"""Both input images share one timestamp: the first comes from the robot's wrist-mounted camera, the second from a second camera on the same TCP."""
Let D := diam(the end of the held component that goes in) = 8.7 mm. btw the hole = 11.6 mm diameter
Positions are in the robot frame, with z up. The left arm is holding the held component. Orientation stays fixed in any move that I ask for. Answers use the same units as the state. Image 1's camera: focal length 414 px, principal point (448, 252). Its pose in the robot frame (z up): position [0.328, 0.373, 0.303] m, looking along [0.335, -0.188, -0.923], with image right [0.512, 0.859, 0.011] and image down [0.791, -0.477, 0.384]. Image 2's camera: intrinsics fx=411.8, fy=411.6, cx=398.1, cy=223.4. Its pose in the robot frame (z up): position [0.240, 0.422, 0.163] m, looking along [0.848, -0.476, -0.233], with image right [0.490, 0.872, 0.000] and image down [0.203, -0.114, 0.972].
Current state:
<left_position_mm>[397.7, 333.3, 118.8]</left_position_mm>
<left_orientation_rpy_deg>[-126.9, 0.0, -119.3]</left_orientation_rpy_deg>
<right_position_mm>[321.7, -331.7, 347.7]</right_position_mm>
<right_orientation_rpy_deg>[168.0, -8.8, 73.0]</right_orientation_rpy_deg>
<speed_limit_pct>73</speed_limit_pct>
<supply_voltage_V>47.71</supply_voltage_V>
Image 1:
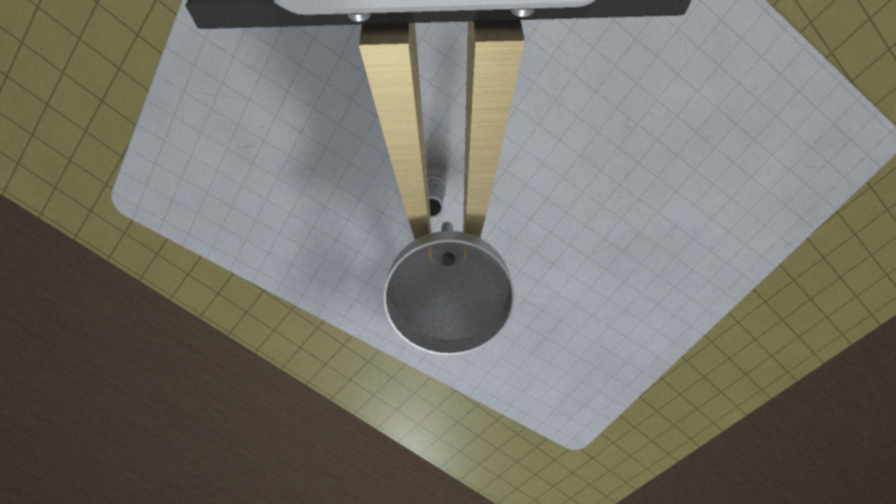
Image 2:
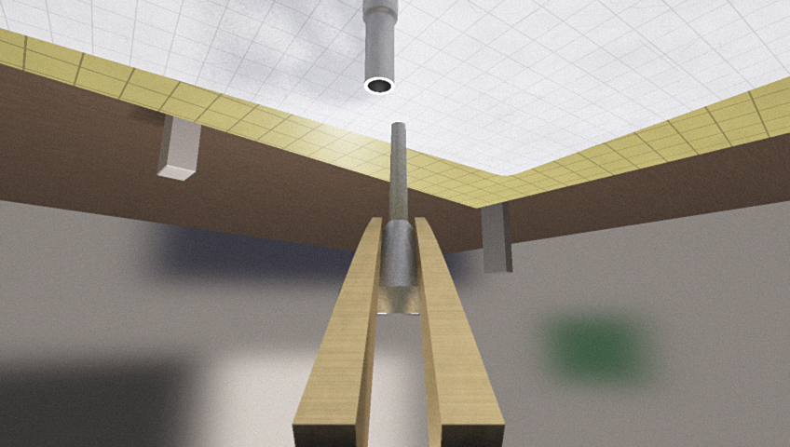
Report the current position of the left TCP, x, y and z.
[397.7, 333.3, 118.8]

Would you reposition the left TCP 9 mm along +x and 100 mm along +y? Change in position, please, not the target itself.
[9.0, 100.0, 0.0]

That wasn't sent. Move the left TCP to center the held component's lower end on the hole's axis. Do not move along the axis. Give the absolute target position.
[386.7, 329.2, 118.8]
